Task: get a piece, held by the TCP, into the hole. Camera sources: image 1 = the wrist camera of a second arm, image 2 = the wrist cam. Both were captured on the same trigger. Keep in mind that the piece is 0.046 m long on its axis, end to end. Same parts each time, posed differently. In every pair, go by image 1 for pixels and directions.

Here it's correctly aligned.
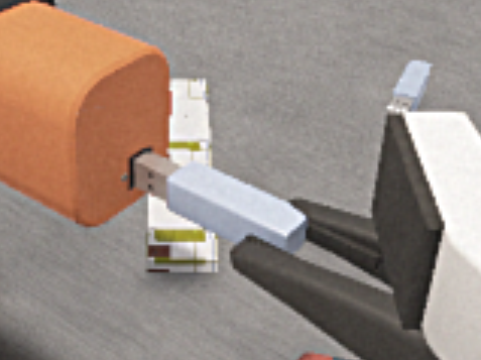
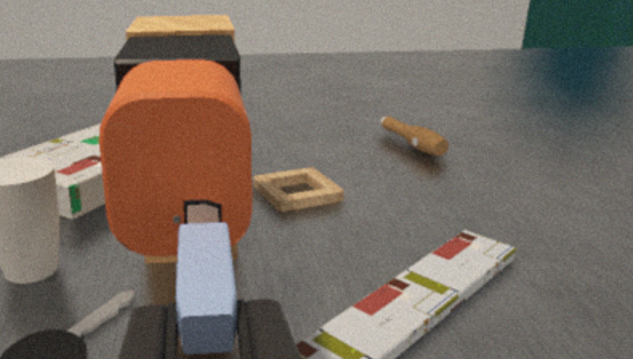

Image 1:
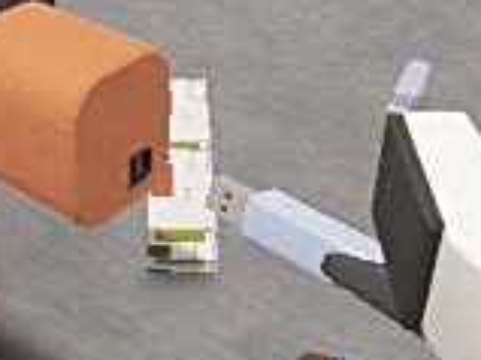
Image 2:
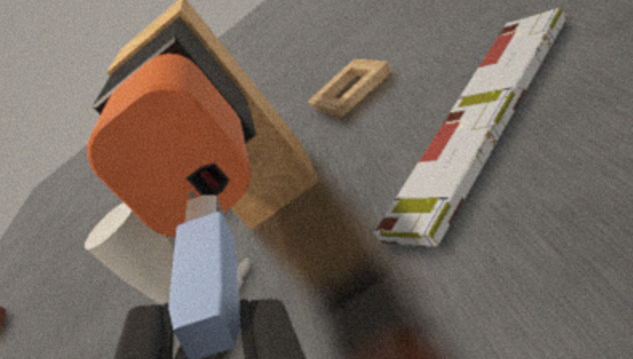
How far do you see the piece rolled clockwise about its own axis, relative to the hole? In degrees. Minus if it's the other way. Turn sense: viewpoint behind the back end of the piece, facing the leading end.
+18

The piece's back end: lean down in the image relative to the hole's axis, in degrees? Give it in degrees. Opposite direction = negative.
+3

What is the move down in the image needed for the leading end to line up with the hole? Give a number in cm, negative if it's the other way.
+0.3

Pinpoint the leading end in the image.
[216, 189]

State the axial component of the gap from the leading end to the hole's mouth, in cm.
2.3 cm

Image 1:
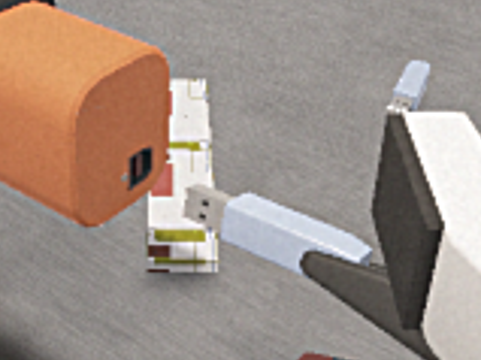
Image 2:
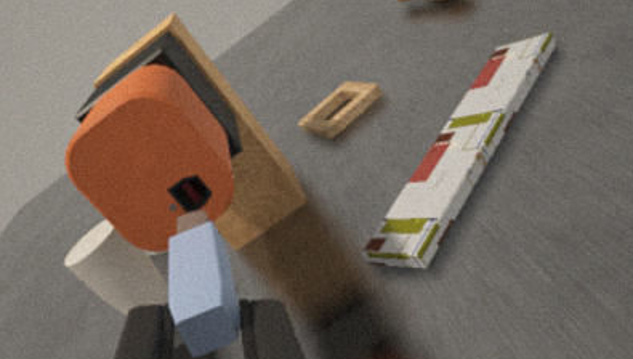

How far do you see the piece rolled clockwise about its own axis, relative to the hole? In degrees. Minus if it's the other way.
+15

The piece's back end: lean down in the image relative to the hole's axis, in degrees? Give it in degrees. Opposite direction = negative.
-2

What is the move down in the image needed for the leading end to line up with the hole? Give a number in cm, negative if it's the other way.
-0.2

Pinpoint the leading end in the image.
[192, 197]

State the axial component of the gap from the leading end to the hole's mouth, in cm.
1.6 cm

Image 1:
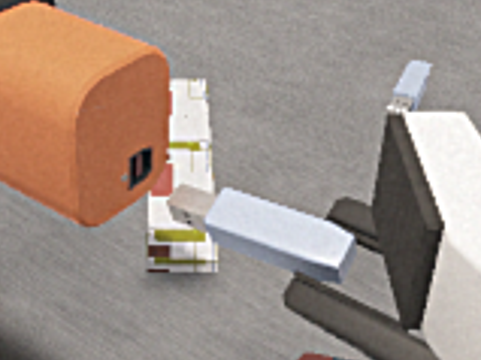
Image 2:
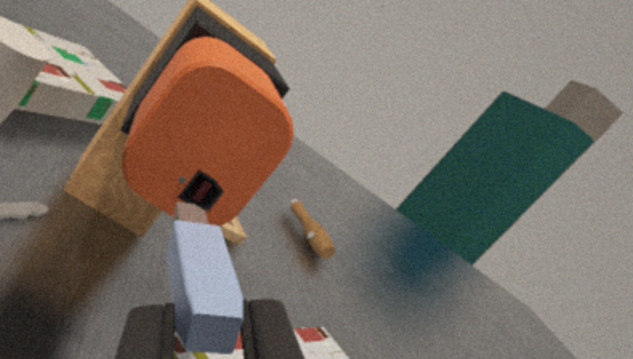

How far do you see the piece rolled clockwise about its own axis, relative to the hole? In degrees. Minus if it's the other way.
-23

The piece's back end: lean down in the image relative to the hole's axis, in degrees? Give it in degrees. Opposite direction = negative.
-6

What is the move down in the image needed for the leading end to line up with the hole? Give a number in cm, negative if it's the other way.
-0.4

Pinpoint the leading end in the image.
[176, 200]

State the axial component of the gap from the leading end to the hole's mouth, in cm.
1.3 cm

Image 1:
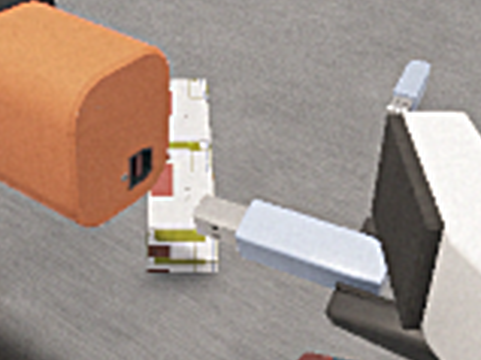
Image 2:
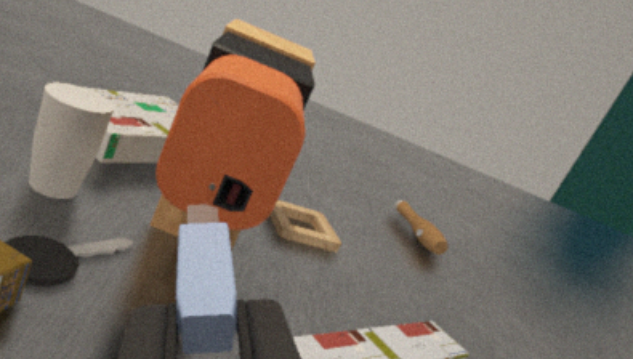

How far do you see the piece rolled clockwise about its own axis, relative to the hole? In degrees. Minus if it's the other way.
-23

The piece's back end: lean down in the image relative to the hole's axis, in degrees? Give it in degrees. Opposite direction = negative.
-7

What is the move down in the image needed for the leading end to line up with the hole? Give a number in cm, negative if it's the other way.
-0.4

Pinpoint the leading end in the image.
[200, 212]

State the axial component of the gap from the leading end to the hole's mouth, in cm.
2.4 cm
